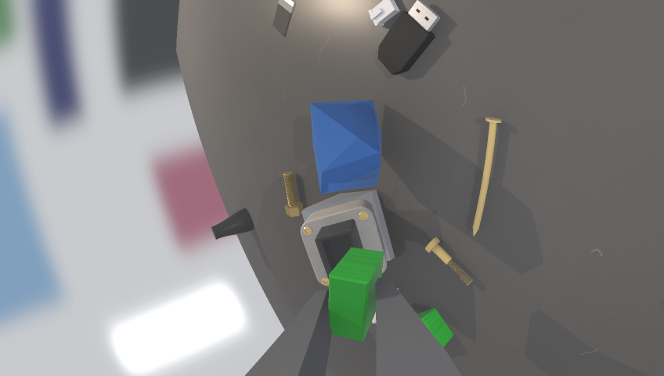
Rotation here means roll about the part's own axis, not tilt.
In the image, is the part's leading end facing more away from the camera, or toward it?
Away
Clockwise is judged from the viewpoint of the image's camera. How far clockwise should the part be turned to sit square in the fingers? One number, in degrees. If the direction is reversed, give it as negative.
-19
